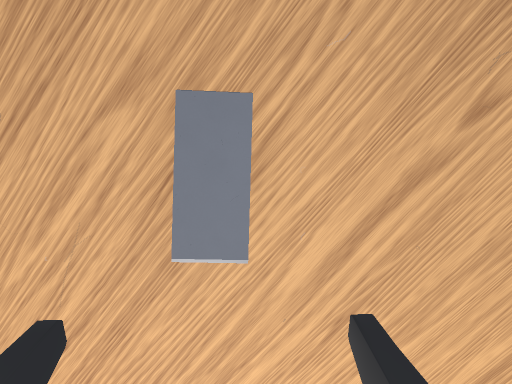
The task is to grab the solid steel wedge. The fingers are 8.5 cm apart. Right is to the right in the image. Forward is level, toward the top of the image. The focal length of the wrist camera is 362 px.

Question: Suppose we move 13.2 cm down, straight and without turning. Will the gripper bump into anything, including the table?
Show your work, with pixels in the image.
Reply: Path of the gripper's tip: [209, 328] to [226, 185]
Height above the table: 11.4 cm to -1.7 cm
After 11.5 cm, a finger hits the table at [296, 188].
Answer: Yes
